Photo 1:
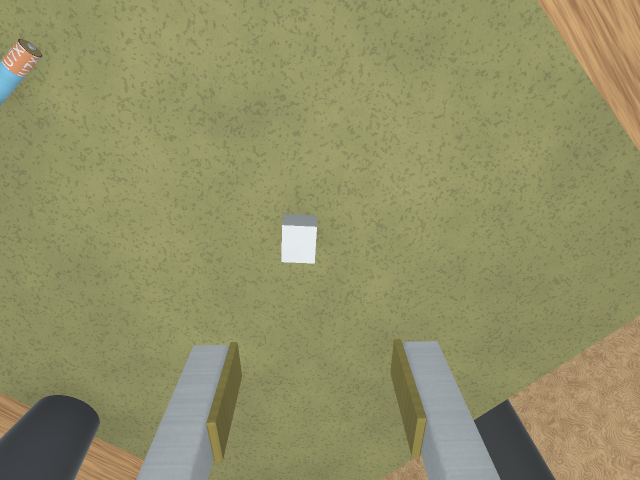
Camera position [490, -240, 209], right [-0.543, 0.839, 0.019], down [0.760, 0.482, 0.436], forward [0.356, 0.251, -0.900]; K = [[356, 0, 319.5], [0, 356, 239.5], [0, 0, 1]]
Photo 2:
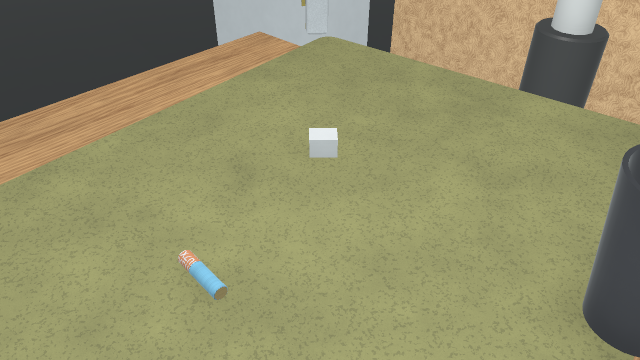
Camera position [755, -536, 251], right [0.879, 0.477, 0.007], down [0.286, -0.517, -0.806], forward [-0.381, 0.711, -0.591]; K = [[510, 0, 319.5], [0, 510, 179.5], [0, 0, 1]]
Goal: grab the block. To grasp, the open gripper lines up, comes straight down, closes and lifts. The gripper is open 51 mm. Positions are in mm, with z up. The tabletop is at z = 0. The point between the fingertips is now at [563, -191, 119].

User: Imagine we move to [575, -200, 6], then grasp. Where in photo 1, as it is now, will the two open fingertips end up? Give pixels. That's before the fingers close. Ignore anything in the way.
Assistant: [251, 233] and [333, 232]

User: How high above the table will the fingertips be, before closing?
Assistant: 6 mm

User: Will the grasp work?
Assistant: Yes

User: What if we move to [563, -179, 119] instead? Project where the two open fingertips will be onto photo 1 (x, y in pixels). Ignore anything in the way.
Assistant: [271, 372] and [419, 370]

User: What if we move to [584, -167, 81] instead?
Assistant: [281, 349] and [389, 347]

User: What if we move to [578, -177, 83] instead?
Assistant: [268, 334] and [380, 332]
